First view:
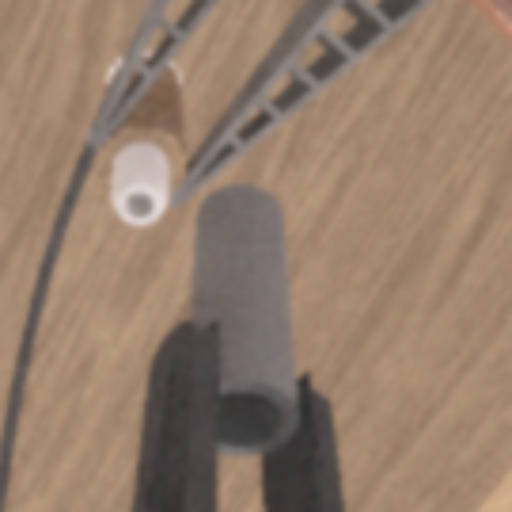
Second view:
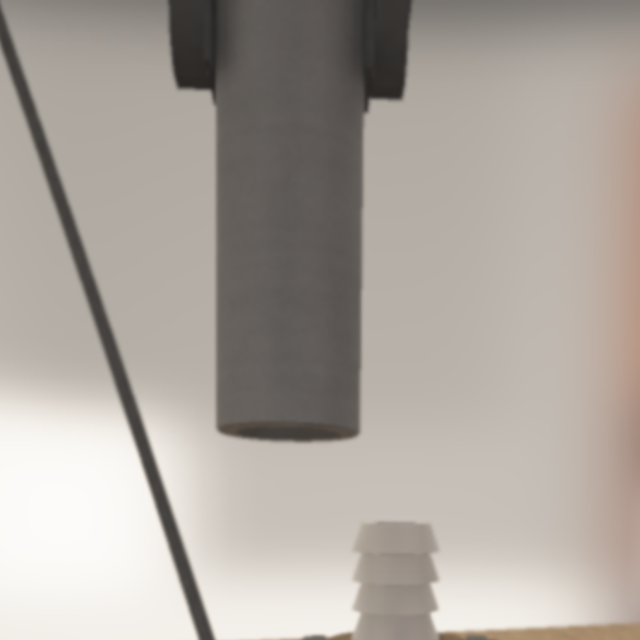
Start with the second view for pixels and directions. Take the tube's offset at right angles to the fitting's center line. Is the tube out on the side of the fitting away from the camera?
No

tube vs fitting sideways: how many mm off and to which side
14.1 mm, left

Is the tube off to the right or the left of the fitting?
It's off to the left.

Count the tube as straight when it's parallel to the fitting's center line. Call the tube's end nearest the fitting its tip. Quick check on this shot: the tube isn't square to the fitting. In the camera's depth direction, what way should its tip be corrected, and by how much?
Away from the camera, 5.5°

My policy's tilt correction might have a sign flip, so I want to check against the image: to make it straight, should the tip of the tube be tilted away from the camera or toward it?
The tip should be tilted away from the camera.
